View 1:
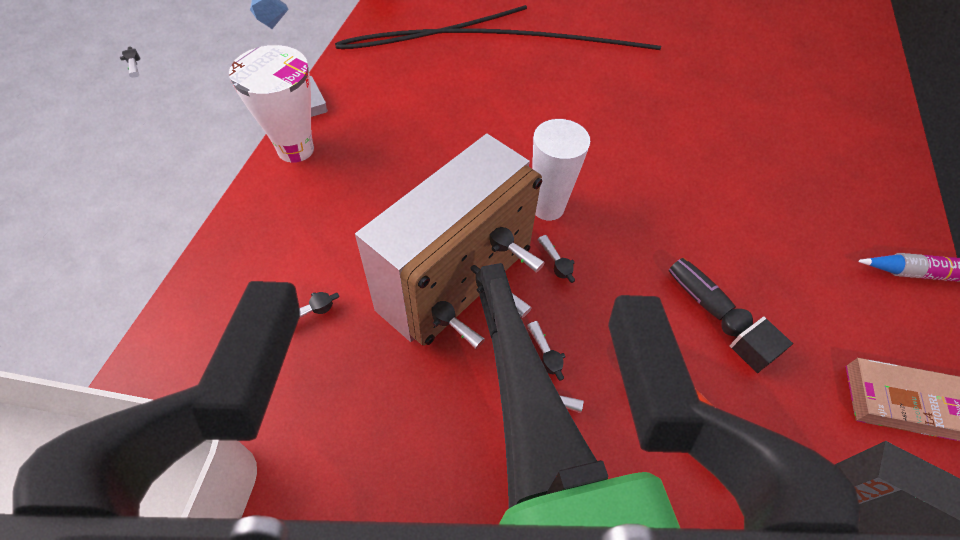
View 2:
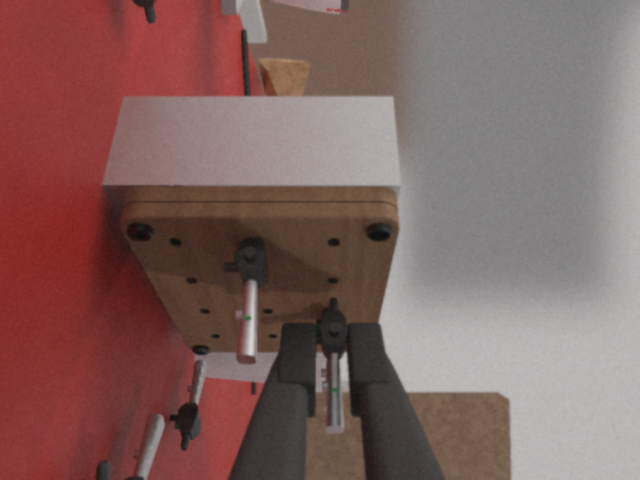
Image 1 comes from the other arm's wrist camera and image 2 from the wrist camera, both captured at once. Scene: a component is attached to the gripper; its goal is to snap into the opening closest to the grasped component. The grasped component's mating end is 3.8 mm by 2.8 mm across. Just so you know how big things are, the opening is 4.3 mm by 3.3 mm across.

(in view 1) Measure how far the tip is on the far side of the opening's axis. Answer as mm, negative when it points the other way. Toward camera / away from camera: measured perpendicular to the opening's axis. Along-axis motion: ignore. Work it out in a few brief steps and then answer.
View 1: tip at (472,266), opening at (464,258)
View 2: tip at (333,299), opening at (332,280)
Let g be the gap along the axis, d the offset away from view 1's camera, and s the offset downward in view 1
s ≈ 1.0 mm
In view 1 it looks 6.0 mm out along the axis: 0.92 g + 0.38 d = 6.0
In view 2 it looks 0.3 mm across the axis (right is positive): -0.9 d - 0.43 s = 0.3
Solving: g = 6.9 mm, d = -0.8 mm
Answer: -0.8

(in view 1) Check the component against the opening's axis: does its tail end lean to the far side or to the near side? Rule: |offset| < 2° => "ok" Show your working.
If it were straight, the component would be seen about 69° from end-on
It's seen about 68° from end-on
Its tail end leans 69 - 68 = 1° to the near side, so its tip points to the far side
Answer: ok

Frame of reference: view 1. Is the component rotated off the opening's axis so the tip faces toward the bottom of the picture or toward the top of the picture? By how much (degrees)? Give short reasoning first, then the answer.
Tip at (472,266)
30 mm back along its center line: (514,302)
If it were straight, that would be at (515,300)
The difference has a component of 2.4 px toward the bottom of the picture
At about 1.98 px/mm, that's 2.4 / 1.98 = 1.2 mm
Its tail end leans asin(1.2 / 30) = 2° that way, so its tip points toward the top of the picture
Answer: 2° up

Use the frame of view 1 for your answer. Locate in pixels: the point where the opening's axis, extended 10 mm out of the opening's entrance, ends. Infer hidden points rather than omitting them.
(478,269)

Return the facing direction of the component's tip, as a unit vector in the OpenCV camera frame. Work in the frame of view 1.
[-0.71, -0.60, 0.37]

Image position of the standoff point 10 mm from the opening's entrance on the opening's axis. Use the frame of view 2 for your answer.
(332,310)

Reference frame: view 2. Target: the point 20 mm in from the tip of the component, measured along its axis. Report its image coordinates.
(334,362)

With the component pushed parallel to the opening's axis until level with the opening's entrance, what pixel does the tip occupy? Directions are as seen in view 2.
(333,278)

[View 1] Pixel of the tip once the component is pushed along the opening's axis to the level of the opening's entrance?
(462,259)
